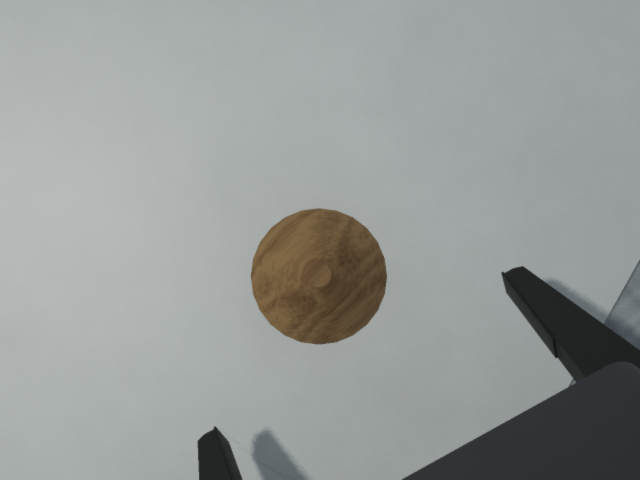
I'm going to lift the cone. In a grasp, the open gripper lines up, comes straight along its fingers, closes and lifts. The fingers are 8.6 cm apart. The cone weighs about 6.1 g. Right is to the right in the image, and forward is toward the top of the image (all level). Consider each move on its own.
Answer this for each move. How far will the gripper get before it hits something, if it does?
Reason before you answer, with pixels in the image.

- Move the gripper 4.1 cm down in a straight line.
Path of the gripper's tip: [363, 357] to [356, 347]
Height above the table: 2.5 cm to -1.7 cm
After 2.2 cm, a finger hits the table at [490, 291].
Answer: About 2.2 cm

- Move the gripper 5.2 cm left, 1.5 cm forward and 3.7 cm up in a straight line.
Path of the gripper's tip: [363, 357] to [144, 304]
Height above the table: 2.5 cm to 6.2 cm
Nothing is in the way.
Answer: All the way

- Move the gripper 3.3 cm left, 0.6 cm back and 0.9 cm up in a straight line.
Path of the gripper's tip: [363, 357] to [238, 383]
Height above the table: 2.5 cm to 3.4 cm
Nothing is in the way.
Answer: All the way
